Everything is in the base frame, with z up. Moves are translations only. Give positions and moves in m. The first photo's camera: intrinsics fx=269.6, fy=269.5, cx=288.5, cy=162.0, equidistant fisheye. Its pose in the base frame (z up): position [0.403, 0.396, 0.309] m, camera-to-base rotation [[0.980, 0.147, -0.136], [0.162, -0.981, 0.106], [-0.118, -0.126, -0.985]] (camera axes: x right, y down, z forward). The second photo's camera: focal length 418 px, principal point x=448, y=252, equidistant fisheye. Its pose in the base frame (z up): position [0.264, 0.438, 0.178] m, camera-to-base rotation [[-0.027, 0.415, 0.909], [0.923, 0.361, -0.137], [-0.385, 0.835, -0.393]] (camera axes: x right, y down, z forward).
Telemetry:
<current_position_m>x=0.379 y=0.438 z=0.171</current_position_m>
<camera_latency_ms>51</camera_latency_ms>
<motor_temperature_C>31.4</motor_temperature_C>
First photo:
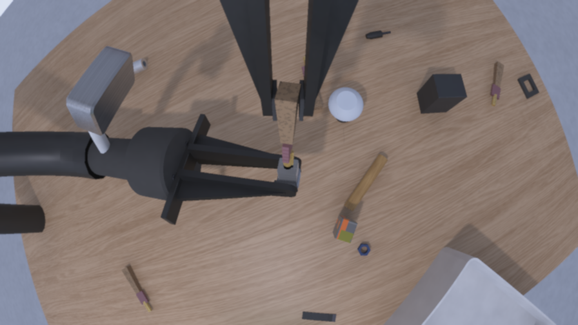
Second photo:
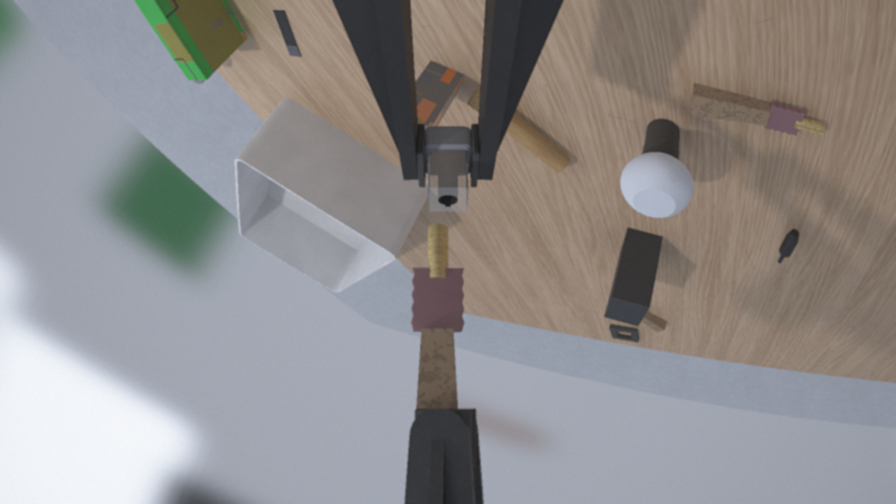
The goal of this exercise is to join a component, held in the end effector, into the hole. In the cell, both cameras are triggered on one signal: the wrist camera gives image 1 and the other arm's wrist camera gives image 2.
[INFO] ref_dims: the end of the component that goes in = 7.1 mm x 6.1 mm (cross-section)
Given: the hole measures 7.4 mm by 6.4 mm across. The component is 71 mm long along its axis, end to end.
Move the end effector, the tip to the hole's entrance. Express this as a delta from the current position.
x=-0.001 y=-0.001 z=-0.010
